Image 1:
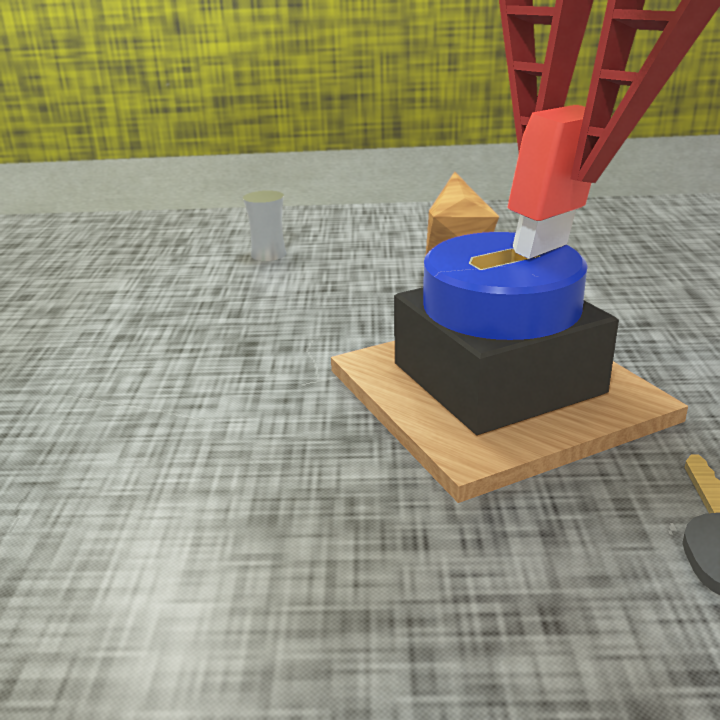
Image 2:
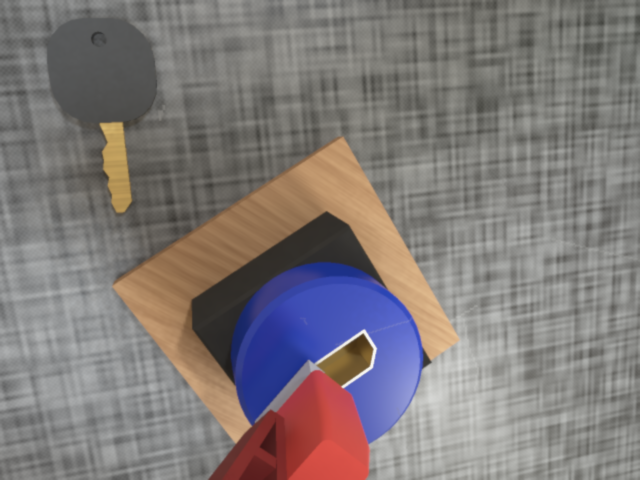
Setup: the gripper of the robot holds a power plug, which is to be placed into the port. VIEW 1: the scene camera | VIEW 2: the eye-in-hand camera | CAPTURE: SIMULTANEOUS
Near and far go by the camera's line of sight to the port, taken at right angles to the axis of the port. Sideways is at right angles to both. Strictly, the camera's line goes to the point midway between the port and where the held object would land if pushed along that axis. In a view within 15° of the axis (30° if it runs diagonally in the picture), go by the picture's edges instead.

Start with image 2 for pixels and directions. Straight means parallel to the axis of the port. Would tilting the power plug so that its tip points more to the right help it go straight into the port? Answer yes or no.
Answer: no
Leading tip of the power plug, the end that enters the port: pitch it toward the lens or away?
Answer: Toward the lens
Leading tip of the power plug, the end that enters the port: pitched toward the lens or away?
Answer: Away
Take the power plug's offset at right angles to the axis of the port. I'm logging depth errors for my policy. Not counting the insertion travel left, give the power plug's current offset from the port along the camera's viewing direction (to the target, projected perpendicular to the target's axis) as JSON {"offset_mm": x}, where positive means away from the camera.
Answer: {"offset_mm": 1.2}
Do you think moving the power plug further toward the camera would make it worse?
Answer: No
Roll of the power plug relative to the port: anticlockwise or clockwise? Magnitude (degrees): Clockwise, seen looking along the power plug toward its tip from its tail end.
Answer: anticlockwise, 17°
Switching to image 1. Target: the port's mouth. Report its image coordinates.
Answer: [501, 257]
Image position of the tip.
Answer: [537, 246]
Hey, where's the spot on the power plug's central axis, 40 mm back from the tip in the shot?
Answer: [569, 113]
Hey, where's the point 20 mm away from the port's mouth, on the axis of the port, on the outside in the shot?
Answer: [505, 192]
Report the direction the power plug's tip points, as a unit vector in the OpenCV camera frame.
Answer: [-0.10, 0.84, 0.53]
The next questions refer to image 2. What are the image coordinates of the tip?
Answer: [294, 400]
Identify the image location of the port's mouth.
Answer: [338, 369]
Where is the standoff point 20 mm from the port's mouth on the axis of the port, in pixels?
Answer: [362, 409]
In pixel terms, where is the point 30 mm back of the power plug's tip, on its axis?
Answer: [301, 470]
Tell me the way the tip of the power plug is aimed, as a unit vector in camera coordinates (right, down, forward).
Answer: [-0.09, -0.15, 0.98]
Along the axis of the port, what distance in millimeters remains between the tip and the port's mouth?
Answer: 1.2 mm
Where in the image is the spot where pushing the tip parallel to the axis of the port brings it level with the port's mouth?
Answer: [293, 397]
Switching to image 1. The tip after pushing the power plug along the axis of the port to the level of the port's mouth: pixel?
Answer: [536, 250]
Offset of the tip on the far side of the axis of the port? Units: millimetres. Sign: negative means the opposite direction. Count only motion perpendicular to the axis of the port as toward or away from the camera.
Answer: 7.4
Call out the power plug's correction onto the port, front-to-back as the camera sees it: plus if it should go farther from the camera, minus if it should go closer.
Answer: -7.4 mm
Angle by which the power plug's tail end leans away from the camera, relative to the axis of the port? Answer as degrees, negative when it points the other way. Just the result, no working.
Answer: -2
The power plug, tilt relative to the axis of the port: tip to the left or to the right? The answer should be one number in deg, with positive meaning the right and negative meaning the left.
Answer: -8
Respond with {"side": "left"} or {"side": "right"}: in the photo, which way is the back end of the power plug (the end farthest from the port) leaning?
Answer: {"side": "right"}
